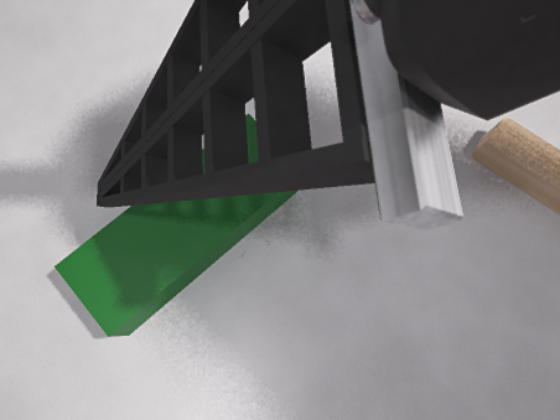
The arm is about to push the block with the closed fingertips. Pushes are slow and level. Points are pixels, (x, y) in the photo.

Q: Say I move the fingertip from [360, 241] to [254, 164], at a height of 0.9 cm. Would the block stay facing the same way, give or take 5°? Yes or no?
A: No
